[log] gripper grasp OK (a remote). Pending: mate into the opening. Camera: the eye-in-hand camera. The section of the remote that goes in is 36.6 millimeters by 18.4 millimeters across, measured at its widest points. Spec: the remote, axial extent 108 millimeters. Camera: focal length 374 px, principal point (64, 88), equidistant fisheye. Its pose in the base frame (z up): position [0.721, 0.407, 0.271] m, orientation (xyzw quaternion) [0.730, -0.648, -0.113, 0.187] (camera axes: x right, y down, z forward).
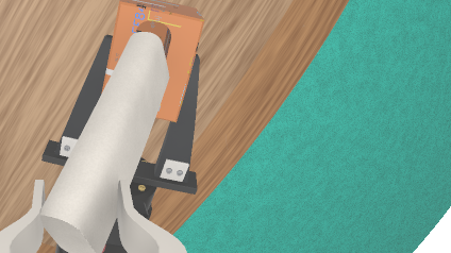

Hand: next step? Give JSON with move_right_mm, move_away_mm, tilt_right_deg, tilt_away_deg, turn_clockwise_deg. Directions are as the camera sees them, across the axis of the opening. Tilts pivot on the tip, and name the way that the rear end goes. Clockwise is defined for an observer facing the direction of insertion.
{"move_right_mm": -0.5, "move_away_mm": -0.4, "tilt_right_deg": 16, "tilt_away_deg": -23, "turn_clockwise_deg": 21}
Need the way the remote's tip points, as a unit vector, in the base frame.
[0.43, -0.42, -0.80]
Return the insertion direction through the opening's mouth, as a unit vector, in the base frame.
[0.00, -0.29, -0.96]
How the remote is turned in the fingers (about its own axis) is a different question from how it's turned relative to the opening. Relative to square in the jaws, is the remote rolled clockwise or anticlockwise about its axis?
anticlockwise
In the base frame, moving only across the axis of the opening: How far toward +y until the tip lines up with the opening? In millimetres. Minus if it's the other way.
0.5
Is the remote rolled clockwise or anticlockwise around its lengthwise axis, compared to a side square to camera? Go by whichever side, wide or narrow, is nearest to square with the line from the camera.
anticlockwise
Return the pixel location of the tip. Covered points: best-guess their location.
(150, 59)
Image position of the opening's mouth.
(149, 54)
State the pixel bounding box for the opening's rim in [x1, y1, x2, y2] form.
[127, 20, 171, 86]
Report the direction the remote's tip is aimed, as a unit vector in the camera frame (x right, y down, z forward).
[0.41, -0.68, 0.60]
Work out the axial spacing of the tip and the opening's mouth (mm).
8.5
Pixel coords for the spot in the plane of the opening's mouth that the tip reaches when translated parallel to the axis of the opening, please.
(150, 54)
